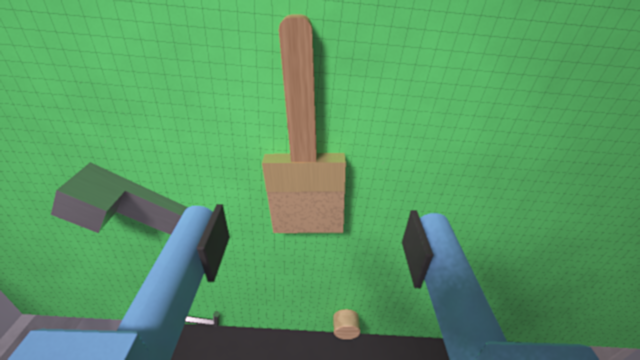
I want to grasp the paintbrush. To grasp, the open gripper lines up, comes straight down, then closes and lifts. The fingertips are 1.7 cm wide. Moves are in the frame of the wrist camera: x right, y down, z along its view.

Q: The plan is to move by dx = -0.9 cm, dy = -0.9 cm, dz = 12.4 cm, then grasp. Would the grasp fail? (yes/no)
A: no

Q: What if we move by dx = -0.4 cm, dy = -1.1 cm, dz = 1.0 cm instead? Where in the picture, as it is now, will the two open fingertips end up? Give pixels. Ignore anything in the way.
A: (225, 189) and (388, 194)

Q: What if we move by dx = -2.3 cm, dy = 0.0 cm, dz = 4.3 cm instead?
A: (209, 208) and (337, 213)

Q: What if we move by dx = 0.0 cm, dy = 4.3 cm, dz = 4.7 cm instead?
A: (255, 290) and (379, 294)

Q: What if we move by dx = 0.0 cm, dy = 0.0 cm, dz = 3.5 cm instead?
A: (249, 211) and (384, 215)

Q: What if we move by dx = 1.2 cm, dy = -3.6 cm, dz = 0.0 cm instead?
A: (260, 122) and (438, 128)

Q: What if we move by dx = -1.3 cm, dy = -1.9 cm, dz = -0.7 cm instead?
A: (184, 169) and (374, 175)

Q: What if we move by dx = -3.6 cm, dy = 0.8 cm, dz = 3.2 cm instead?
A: (171, 228) and (310, 232)
